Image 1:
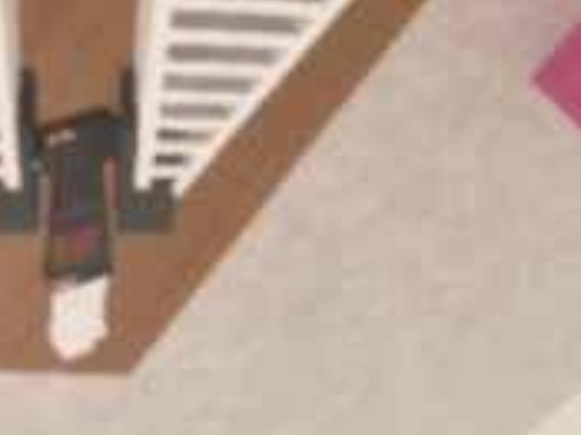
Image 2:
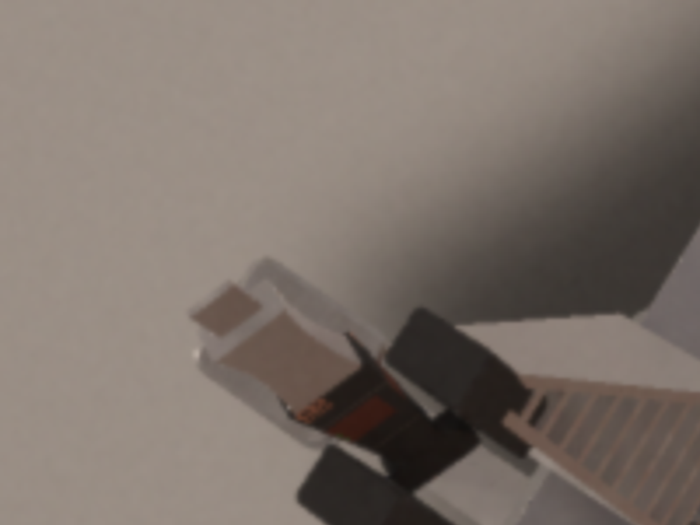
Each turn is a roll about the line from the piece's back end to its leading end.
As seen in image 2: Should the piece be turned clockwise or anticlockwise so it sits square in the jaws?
anticlockwise
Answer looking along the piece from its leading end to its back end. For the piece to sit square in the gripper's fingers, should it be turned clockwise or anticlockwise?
anticlockwise
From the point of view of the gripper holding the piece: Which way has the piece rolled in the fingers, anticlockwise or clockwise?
anticlockwise
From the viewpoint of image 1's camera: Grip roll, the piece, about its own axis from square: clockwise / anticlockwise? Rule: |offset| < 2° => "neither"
anticlockwise
